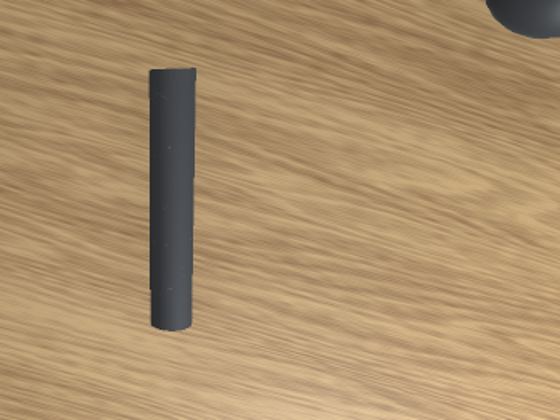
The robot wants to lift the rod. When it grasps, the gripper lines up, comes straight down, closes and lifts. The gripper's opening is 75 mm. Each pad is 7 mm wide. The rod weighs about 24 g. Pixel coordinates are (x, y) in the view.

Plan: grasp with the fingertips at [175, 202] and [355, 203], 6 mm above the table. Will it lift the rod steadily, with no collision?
No
